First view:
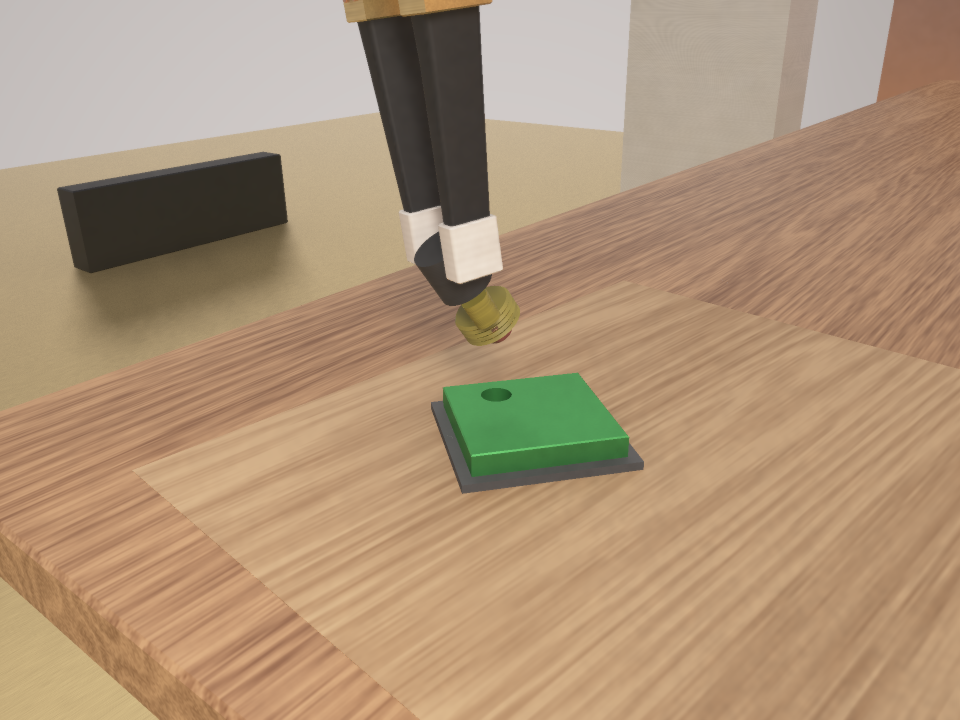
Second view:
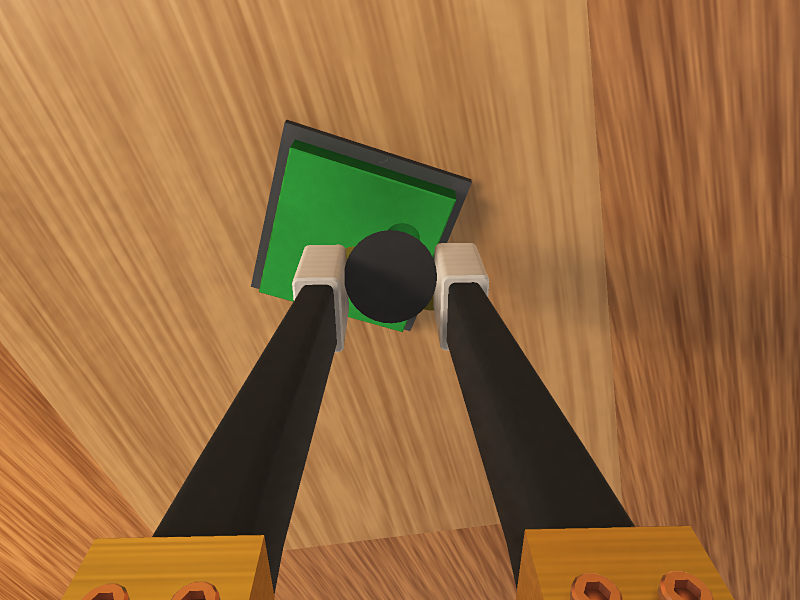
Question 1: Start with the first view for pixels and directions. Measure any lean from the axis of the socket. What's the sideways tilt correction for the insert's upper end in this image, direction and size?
Right, 28°
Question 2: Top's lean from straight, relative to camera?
17° toward the camera.
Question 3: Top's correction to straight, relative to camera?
17° away from the camera.
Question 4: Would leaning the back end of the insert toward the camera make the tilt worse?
Yes
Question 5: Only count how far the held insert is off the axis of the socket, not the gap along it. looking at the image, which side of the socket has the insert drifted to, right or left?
right
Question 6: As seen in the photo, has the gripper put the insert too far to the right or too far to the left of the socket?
It has put it too far to the right.
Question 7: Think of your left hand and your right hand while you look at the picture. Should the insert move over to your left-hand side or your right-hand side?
It should move over to the left-hand side.
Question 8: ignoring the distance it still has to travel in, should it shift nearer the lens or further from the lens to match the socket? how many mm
further from the lens, 1.4 mm
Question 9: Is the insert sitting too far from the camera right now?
No
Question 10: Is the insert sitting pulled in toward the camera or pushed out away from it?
Pulled in toward the camera, 1.4 mm.
